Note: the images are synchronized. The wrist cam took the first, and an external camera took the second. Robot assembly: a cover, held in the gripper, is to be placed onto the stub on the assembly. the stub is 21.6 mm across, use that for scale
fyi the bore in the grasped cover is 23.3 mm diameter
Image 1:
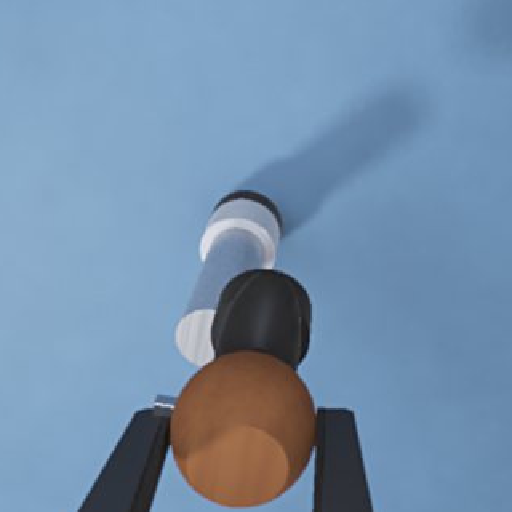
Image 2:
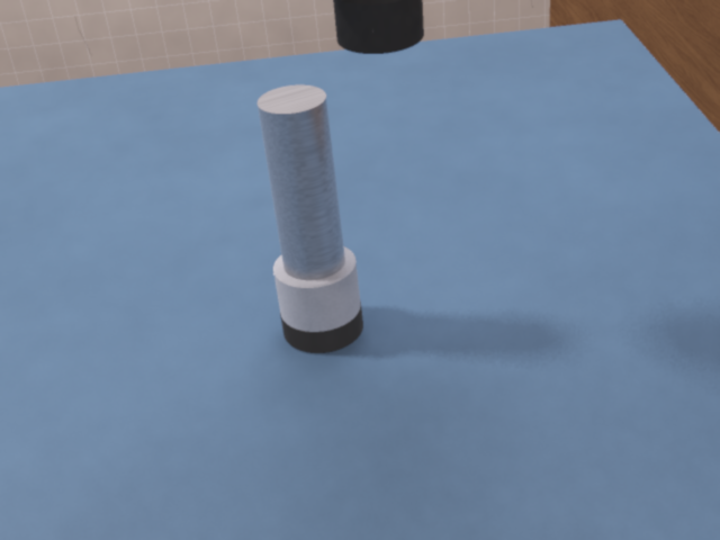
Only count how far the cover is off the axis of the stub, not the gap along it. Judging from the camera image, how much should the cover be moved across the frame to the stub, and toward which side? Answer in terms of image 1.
13.2 mm toward the left
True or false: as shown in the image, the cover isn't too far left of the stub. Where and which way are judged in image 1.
True
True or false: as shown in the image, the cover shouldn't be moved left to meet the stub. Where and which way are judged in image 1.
False
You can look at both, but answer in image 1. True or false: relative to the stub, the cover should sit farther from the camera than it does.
True
